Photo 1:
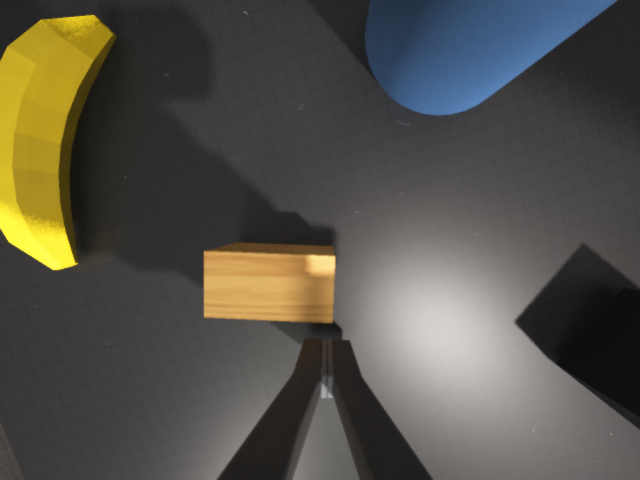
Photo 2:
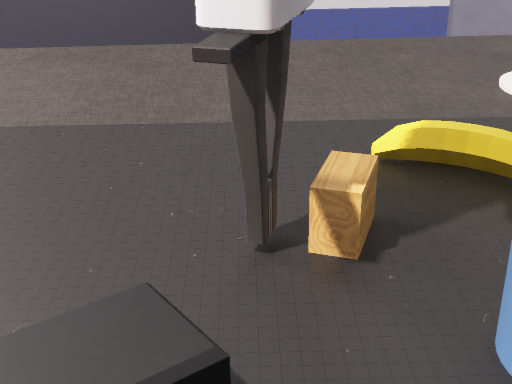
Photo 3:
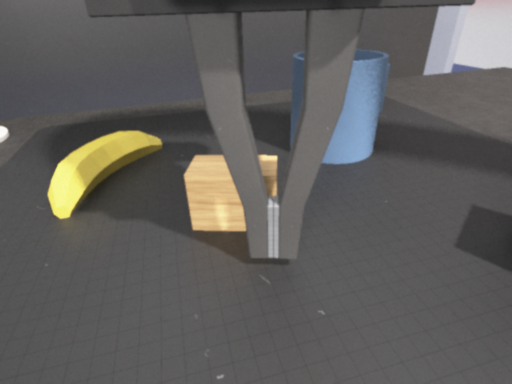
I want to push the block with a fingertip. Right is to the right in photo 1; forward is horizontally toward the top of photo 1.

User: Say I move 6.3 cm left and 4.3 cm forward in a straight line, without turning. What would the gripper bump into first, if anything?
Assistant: The block
